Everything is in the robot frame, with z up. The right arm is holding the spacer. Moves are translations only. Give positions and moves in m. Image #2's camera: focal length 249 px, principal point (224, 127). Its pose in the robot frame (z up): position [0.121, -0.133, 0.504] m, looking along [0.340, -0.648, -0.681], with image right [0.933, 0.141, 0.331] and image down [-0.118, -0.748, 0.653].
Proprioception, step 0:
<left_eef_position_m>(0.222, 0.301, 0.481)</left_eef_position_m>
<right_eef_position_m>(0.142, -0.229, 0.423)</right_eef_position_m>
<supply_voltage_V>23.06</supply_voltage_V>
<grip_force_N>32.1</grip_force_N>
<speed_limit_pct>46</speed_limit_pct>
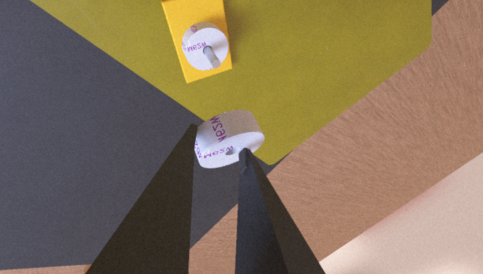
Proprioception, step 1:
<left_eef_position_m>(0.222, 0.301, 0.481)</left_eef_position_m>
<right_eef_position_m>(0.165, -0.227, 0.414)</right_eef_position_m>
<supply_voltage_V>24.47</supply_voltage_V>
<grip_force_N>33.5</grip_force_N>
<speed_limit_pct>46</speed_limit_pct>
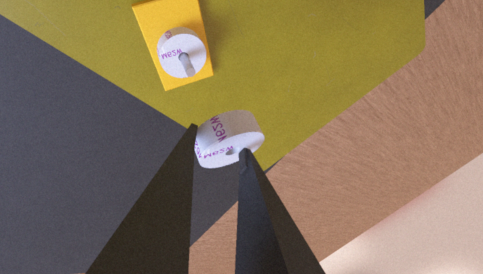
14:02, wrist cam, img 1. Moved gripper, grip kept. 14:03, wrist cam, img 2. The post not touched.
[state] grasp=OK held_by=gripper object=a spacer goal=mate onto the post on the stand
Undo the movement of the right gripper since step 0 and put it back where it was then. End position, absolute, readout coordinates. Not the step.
(0.142, -0.229, 0.423)
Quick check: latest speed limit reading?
46%
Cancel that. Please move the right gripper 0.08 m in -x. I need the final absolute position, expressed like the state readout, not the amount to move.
(0.085, -0.227, 0.414)
